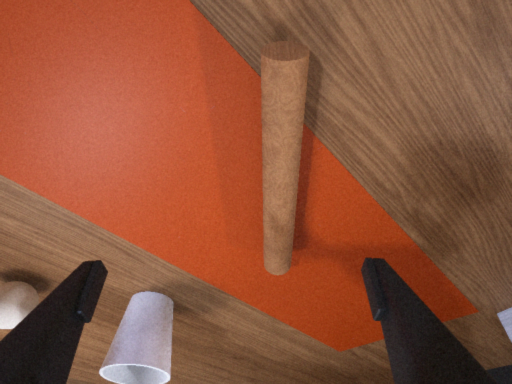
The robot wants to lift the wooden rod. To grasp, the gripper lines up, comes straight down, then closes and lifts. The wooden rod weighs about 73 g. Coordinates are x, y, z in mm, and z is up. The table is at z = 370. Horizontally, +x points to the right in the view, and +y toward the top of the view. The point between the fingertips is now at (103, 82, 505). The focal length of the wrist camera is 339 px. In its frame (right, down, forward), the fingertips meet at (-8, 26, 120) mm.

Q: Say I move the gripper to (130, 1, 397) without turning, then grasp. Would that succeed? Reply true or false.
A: false

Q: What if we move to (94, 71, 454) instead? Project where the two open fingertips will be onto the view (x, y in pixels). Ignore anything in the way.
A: (125, 188) and (313, 186)

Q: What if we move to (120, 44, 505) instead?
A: (170, 313) and (380, 312)

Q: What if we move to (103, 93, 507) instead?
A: (94, 252) and (370, 250)

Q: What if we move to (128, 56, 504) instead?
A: (187, 298) and (408, 296)
